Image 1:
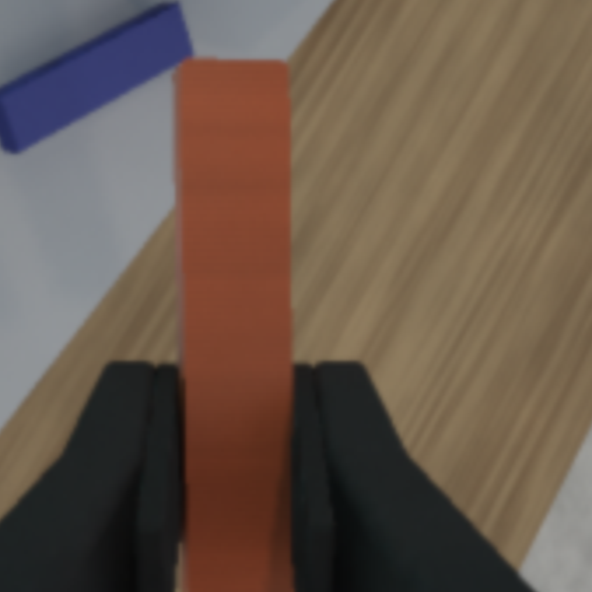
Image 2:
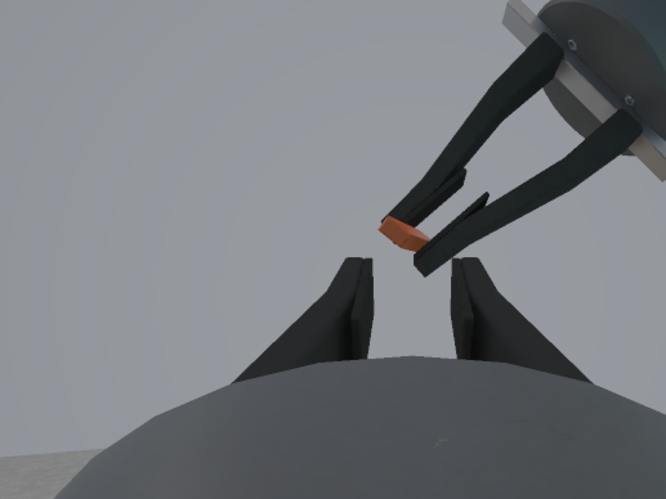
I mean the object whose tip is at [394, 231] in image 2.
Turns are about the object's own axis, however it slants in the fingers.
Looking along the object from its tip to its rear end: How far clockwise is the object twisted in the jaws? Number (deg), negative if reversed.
-9
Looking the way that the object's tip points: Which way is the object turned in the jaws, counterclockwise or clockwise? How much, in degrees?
Clockwise, 9 deg
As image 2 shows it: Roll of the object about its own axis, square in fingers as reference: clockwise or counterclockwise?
Counterclockwise
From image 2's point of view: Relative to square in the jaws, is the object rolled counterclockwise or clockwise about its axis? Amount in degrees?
Counterclockwise, 9 deg
